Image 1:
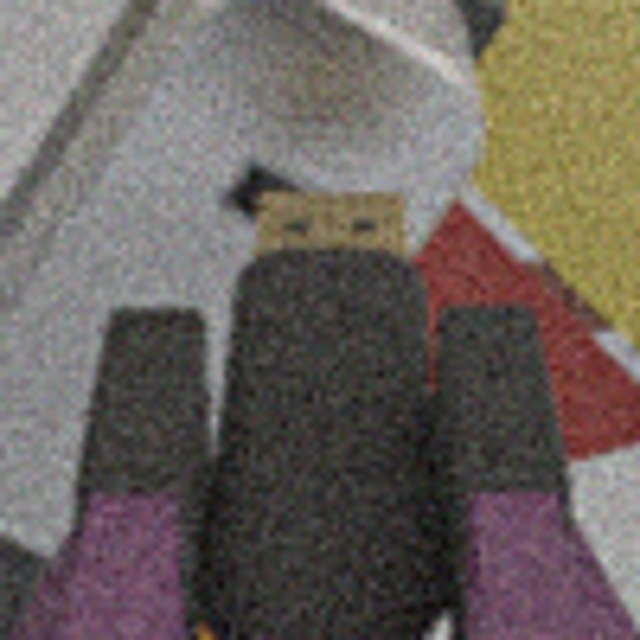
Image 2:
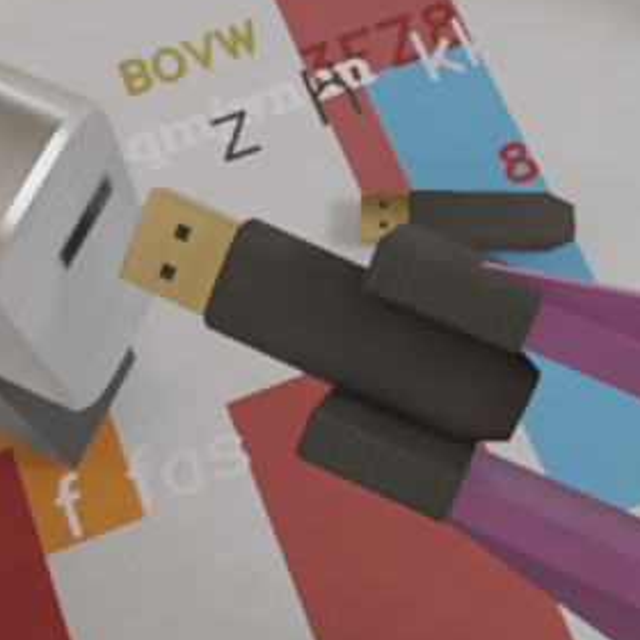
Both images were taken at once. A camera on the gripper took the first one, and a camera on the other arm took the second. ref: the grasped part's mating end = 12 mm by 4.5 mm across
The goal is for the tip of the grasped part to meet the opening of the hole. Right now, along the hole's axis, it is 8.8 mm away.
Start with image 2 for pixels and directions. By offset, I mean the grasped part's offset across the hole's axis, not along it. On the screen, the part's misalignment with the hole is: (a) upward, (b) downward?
(a) upward

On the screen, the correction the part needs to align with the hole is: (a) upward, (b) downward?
(b) downward

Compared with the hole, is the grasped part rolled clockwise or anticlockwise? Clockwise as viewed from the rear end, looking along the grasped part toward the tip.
Anticlockwise

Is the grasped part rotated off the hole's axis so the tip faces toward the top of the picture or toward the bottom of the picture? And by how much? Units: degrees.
Up, 0.9 deg

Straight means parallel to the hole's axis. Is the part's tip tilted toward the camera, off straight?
Yes.

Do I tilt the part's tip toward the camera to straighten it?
No.

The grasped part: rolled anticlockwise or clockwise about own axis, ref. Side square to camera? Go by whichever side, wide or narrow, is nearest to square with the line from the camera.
Anticlockwise

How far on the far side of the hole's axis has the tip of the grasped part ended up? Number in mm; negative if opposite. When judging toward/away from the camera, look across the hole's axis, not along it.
-5.4

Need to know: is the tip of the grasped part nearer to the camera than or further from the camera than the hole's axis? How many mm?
Nearer, 5.4 mm
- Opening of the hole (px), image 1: [298, 215]
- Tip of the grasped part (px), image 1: [333, 215]
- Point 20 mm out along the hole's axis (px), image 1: [295, 339]
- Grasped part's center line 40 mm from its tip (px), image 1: [322, 540]
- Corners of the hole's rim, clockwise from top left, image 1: [252, 161], [371, 227], [342, 267], [224, 202]
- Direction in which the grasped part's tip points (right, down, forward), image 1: [0.03, -0.42, 0.91]
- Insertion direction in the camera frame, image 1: [0.00, -0.39, 0.92]
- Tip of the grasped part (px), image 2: [140, 230]
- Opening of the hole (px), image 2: [86, 221]
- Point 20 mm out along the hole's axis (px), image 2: [224, 282]
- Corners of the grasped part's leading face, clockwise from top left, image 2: [150, 188], [162, 184], [130, 271], [117, 277]
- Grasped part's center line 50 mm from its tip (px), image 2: [514, 402]
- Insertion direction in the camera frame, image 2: [-0.90, -0.39, 0.16]
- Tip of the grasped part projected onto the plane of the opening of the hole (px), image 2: [77, 203]
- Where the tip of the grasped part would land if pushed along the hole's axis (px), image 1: [332, 166]
